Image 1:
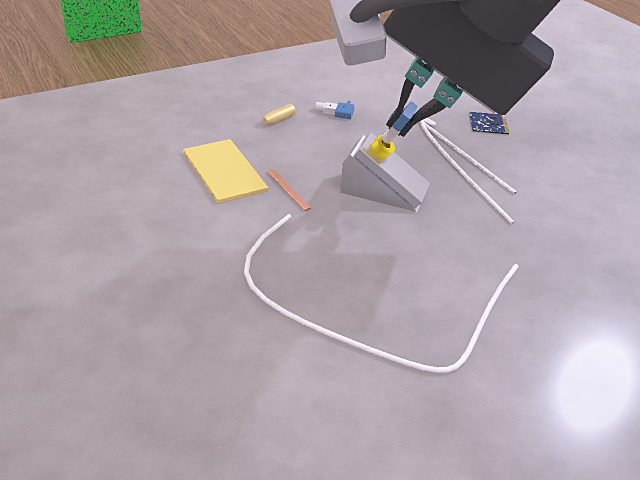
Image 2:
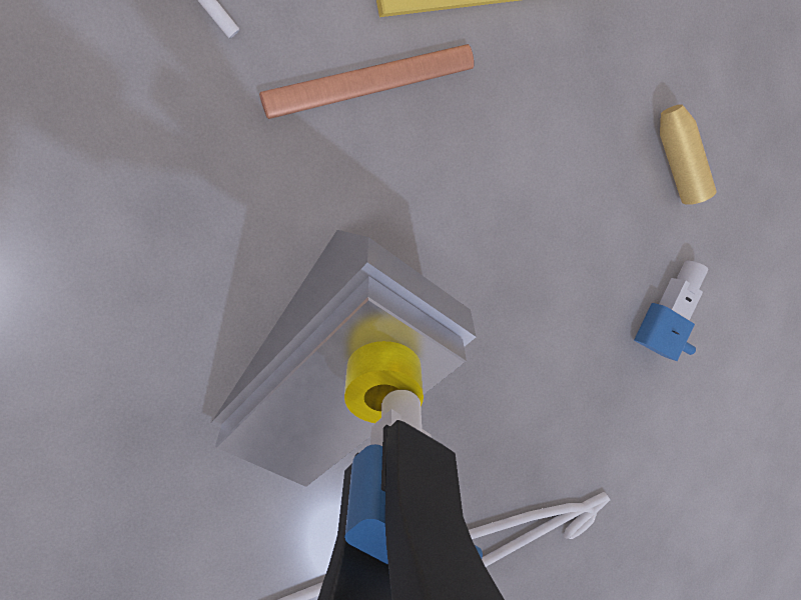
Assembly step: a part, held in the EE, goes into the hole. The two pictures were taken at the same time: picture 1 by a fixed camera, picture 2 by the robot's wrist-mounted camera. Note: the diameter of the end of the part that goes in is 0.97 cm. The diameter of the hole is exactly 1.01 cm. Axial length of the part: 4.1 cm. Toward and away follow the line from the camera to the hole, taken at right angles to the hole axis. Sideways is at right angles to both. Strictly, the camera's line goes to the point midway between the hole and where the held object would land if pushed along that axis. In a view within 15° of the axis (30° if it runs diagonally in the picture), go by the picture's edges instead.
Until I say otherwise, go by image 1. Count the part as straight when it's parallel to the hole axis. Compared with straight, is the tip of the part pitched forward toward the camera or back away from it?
The tip is pitched back away from the camera.
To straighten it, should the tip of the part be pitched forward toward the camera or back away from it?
The tip should be pitched forward toward the camera.
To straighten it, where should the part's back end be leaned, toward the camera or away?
It should be leaned away from the camera.
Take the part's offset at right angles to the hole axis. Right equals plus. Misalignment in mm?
-2.6 mm
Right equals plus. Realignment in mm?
2.6 mm
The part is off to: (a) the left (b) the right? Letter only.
a
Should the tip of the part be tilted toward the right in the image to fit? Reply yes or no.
no
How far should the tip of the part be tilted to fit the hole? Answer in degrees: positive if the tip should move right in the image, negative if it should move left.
-4°
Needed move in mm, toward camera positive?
3.6 mm
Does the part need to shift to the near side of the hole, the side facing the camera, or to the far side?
near
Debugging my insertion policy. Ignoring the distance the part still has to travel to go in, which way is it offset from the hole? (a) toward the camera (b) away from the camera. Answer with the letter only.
b
